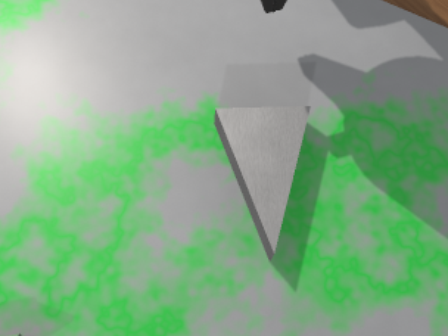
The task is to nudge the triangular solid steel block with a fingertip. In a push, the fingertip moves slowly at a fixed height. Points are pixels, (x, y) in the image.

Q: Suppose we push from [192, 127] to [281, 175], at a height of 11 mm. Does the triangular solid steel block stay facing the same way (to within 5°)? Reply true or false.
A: true
